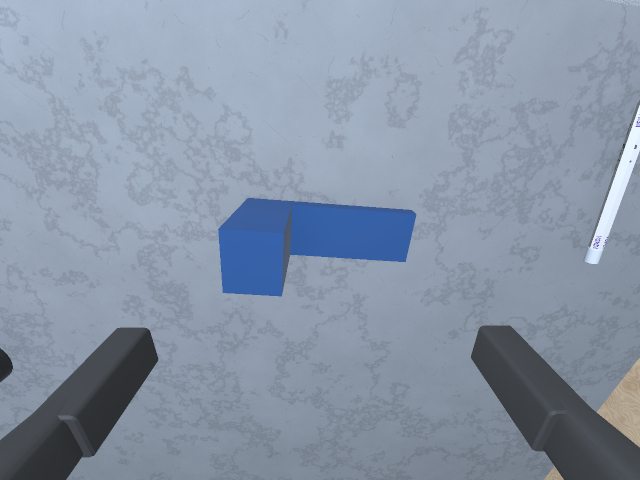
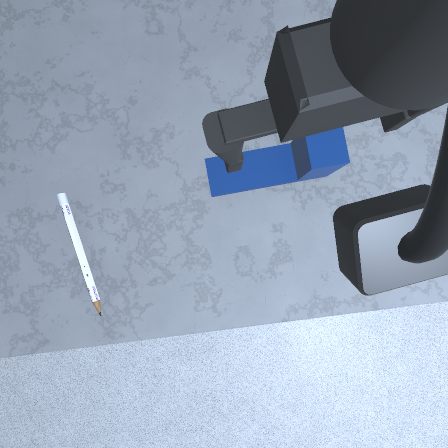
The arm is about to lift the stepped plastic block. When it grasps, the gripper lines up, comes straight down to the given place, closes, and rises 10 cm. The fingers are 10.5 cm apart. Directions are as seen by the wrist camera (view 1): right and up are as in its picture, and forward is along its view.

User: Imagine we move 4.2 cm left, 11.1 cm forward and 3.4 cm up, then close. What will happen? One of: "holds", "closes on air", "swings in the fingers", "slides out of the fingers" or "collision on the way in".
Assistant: holds
